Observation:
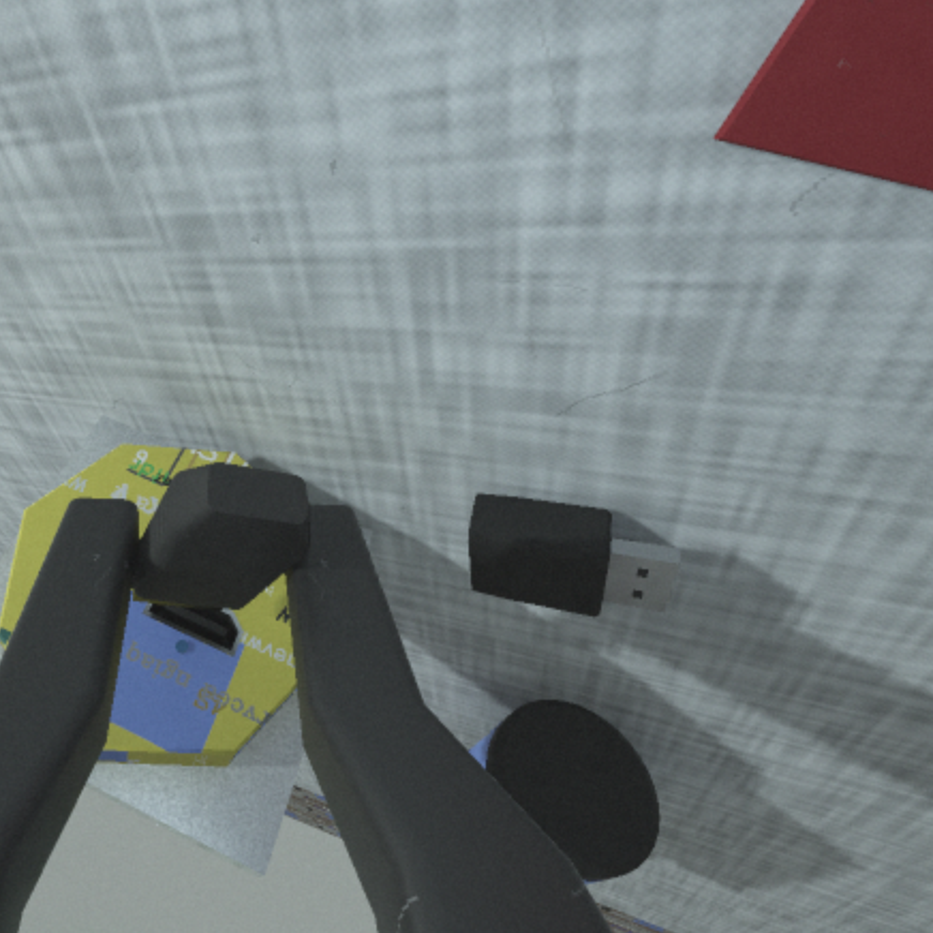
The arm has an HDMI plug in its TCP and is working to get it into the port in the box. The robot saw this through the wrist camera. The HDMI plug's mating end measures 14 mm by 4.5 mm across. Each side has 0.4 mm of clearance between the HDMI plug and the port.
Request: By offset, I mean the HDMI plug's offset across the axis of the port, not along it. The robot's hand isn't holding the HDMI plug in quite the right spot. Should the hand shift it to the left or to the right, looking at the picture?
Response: It should shift it to the right.
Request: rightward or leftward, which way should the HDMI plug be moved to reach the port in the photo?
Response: rightward
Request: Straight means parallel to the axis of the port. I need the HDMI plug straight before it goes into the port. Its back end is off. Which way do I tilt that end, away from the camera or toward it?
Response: Away from the camera.
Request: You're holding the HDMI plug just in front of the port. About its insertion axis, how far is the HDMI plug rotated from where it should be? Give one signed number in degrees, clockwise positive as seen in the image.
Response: -22°
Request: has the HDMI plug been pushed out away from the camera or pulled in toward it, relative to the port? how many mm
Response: pushed out away from the camera, 0.8 mm
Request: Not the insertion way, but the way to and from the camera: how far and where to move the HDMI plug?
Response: 0.8 mm closer to the camera
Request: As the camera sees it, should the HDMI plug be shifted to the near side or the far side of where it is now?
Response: the near side
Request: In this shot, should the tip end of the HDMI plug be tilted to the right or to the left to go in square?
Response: It should be tilted to the right.
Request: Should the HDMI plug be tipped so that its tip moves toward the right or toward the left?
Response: Its tip should move toward the right.
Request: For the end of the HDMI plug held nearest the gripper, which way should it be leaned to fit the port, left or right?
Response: left
